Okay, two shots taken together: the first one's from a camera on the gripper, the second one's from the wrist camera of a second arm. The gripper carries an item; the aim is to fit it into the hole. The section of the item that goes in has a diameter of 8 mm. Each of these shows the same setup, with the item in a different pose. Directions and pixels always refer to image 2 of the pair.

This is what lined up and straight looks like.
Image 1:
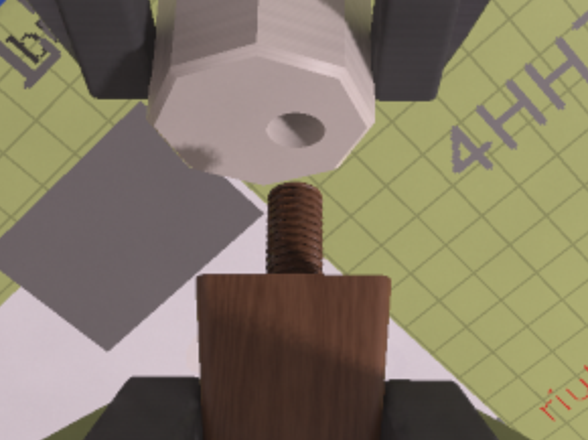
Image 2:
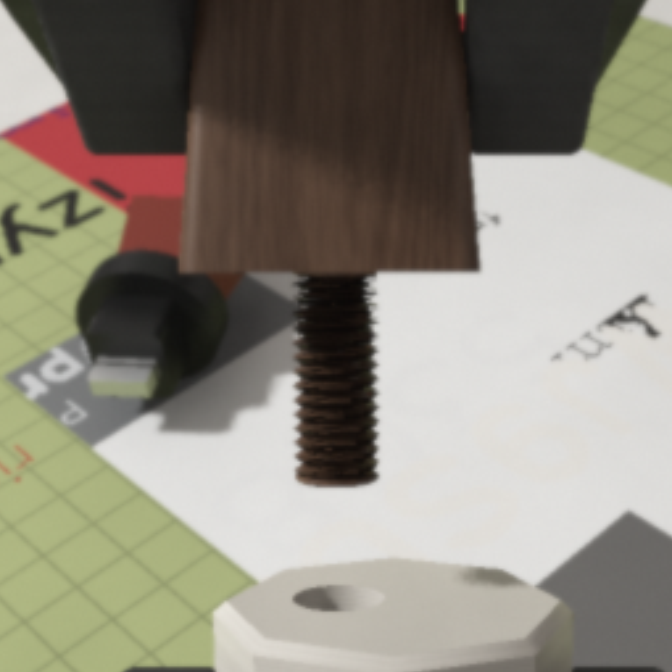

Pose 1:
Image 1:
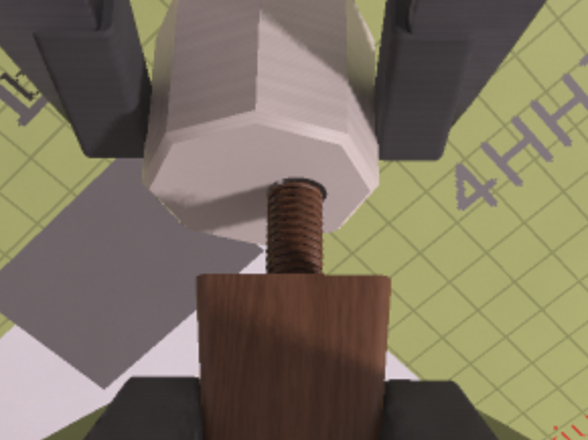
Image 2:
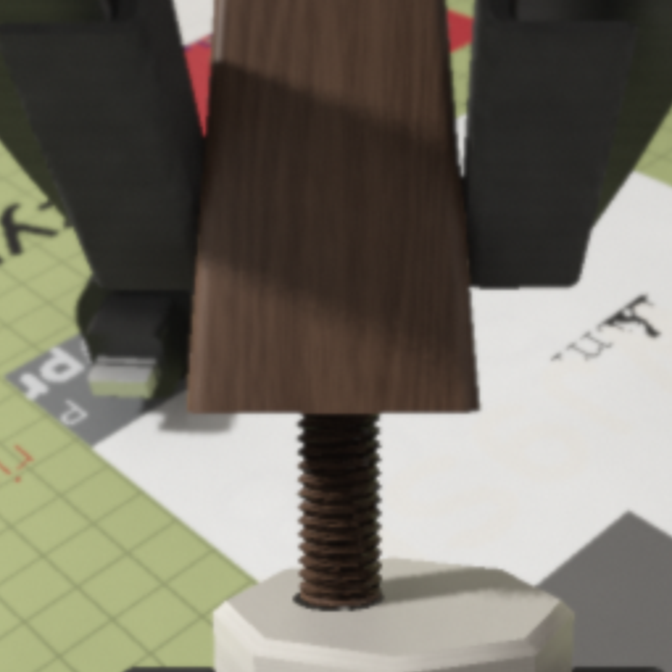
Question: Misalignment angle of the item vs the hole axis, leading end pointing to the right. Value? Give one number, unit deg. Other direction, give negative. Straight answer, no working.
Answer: 0

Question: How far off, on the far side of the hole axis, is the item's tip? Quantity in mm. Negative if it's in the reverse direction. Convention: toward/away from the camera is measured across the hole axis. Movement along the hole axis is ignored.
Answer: 0.1

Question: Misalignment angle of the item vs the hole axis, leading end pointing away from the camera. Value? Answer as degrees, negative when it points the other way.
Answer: 0

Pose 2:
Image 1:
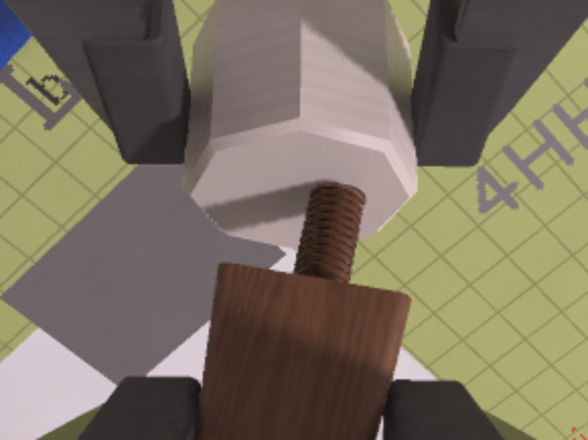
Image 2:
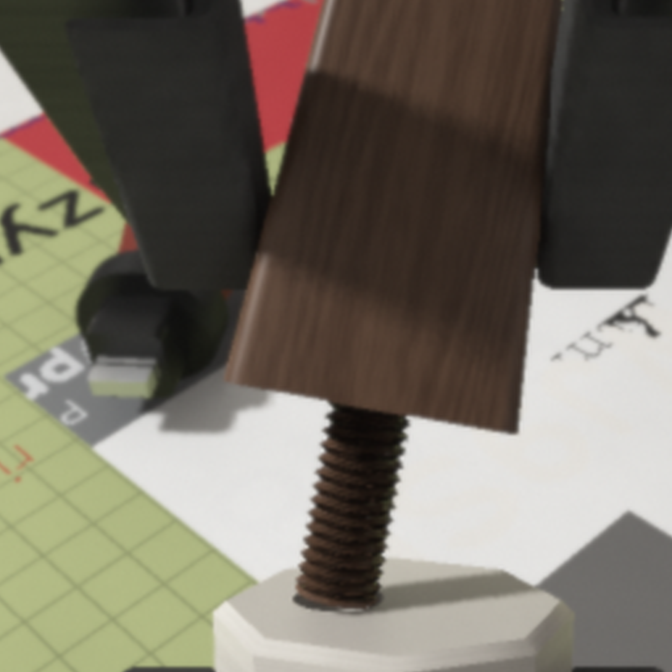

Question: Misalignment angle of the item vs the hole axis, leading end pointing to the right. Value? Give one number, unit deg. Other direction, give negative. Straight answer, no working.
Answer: -10

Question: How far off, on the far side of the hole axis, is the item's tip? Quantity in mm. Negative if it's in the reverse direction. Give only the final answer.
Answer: -2.2

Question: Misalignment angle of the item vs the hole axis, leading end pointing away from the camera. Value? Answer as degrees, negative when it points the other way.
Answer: -1

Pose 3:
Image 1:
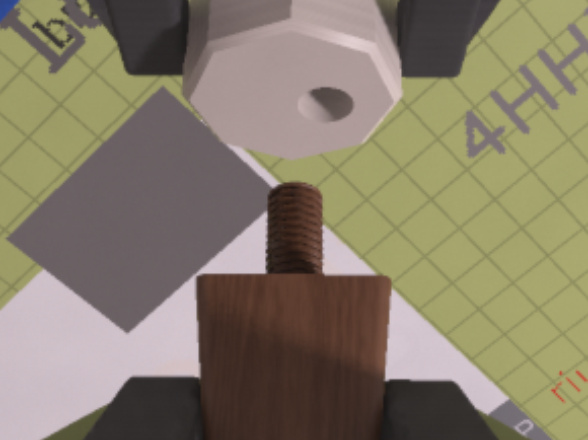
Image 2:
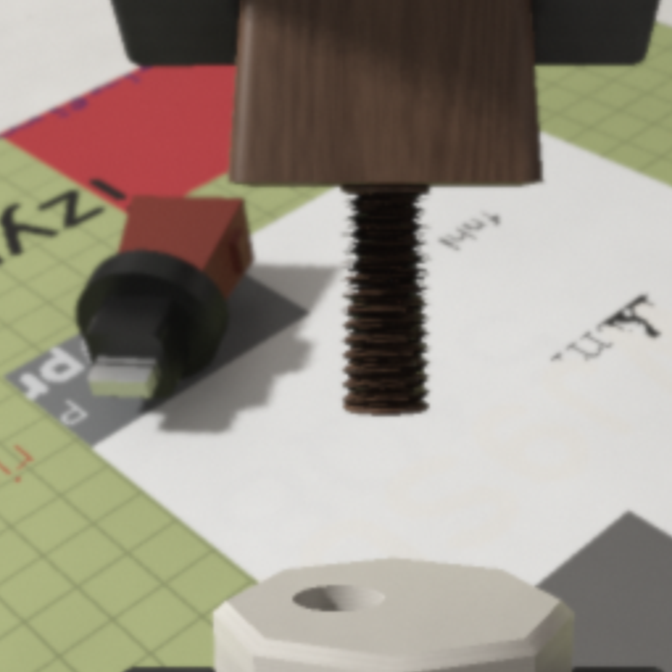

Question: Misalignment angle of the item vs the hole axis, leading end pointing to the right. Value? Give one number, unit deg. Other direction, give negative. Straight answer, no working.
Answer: 0

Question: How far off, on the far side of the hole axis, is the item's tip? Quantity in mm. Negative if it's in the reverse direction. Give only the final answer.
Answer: -2.9

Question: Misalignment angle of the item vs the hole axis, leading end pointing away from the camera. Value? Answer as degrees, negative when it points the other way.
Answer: 0

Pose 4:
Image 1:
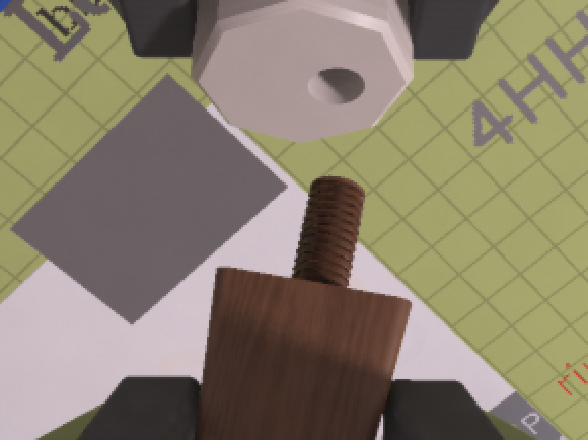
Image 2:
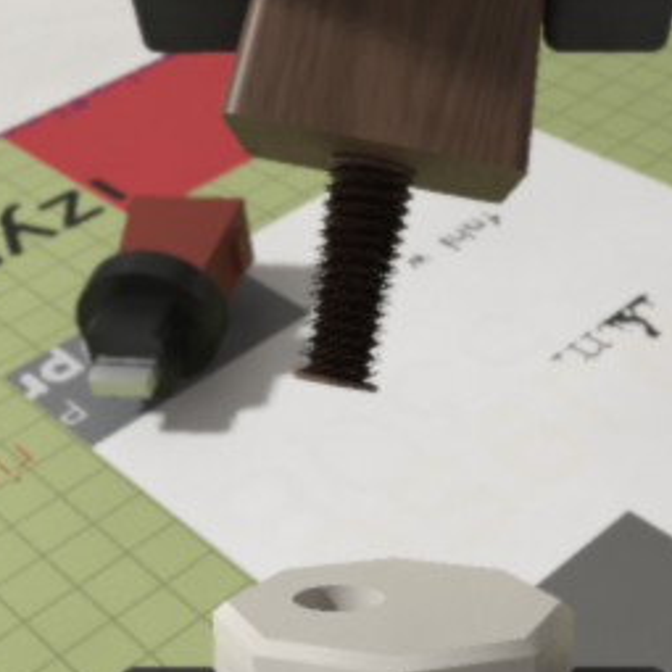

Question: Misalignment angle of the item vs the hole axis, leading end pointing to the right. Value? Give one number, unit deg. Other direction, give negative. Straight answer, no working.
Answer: -11

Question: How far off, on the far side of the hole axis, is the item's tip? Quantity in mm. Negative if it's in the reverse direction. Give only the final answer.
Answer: -3.2

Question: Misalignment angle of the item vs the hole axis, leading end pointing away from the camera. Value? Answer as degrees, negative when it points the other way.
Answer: -5
